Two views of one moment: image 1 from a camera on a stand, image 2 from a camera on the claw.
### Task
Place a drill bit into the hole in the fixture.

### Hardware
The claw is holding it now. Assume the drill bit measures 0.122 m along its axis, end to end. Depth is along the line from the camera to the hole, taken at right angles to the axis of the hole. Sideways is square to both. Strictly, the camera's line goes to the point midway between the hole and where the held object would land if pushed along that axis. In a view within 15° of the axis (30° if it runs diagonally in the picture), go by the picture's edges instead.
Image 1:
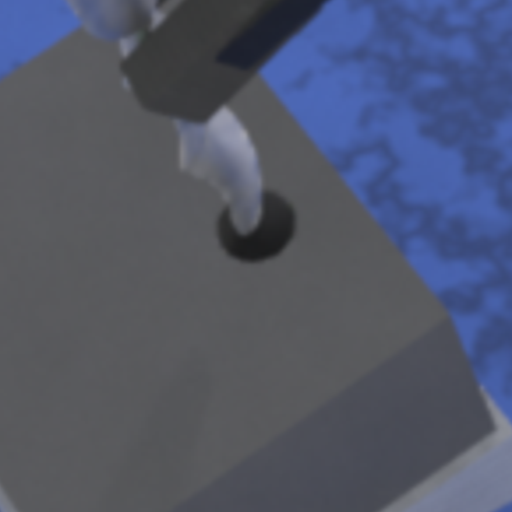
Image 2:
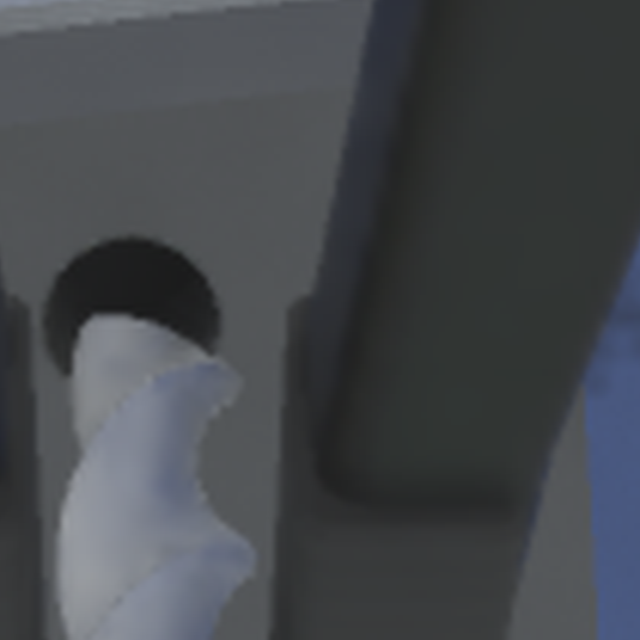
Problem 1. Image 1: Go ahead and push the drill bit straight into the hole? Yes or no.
No. Swing the drill bit's tail end 3 degrees right, pivoting on its leading end. Shift the drill bit 1.8 mm away from the camera. Then slide it straight in.
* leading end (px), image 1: [246, 201]
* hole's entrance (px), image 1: [255, 225]
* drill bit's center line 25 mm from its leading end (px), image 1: [202, 134]
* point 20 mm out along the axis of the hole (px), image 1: [227, 169]
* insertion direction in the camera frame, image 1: [0.23, 0.52, 0.82]
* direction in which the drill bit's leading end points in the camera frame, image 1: [0.29, 0.49, 0.82]
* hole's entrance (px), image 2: [131, 325]
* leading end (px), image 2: [155, 364]
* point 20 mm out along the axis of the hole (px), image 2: [129, 404]
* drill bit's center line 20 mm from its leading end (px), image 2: [156, 470]
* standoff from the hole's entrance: 11.2 mm
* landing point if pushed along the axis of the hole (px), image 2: [155, 322]
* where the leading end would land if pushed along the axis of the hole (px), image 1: [261, 232]
